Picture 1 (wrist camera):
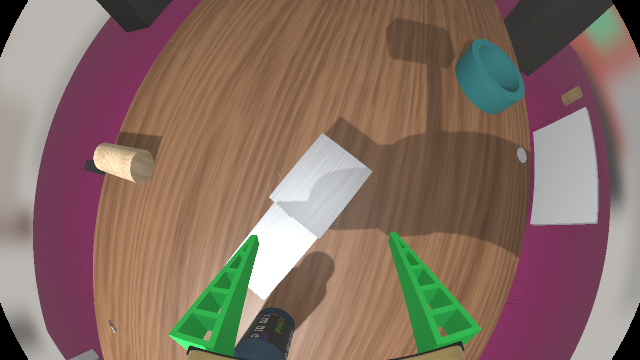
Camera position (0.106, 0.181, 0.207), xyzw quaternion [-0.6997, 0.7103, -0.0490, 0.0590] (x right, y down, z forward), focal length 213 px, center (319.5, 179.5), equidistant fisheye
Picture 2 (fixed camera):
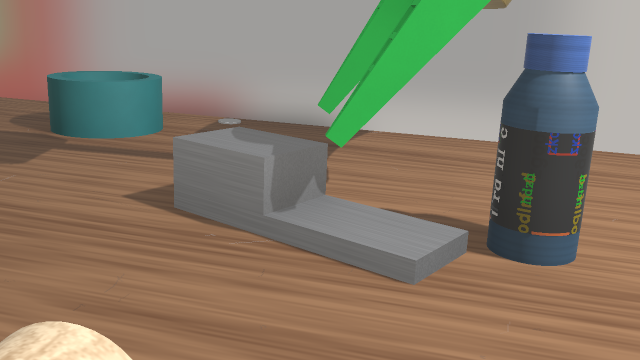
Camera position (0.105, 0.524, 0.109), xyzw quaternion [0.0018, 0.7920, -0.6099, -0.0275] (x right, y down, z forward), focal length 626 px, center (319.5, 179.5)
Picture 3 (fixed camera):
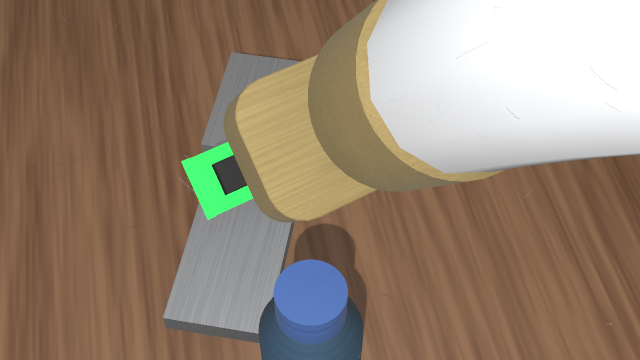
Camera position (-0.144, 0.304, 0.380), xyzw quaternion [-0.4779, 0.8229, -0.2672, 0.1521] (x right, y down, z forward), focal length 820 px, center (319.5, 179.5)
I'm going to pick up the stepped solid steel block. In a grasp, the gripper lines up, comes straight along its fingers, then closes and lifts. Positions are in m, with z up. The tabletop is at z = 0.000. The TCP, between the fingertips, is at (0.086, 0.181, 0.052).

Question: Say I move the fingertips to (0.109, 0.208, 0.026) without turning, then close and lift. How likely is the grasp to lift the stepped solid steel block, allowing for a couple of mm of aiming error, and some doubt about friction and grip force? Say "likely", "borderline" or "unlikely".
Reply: unlikely
